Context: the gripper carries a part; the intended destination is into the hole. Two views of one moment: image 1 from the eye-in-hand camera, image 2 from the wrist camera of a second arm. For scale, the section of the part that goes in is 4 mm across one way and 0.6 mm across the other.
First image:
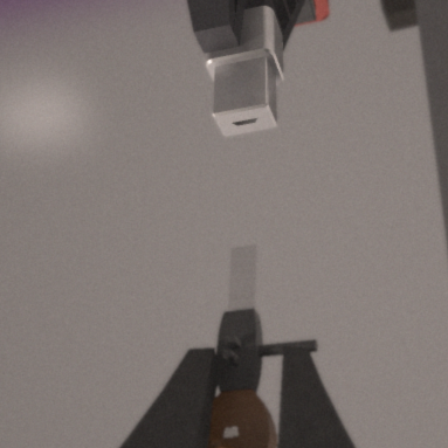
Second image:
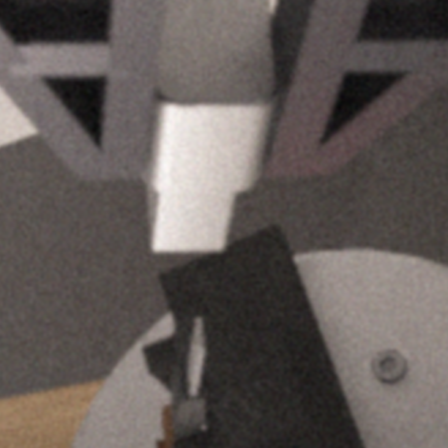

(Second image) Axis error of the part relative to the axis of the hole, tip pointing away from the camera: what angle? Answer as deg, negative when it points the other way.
2

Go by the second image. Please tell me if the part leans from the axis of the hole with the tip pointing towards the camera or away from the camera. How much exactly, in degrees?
2° away

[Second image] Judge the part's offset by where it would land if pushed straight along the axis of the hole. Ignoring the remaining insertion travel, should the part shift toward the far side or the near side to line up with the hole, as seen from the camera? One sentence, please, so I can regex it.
It should shift toward the near side.

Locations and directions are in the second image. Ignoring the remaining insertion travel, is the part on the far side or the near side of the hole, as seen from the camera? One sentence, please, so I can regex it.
It is on the far side.

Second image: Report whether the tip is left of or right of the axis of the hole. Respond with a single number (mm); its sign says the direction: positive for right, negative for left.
3.5

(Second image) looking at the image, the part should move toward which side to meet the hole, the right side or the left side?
the left side
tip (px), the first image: [244, 247]
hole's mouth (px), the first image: [245, 122]
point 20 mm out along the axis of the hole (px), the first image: [244, 215]
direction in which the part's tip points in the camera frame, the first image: [-0.04, -0.89, 0.45]
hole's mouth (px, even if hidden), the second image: [184, 200]
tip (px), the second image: [199, 332]
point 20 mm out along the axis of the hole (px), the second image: [168, 307]
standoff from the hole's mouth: 28.4 mm
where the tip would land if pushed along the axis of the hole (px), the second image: [228, 185]
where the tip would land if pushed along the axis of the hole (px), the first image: [245, 105]
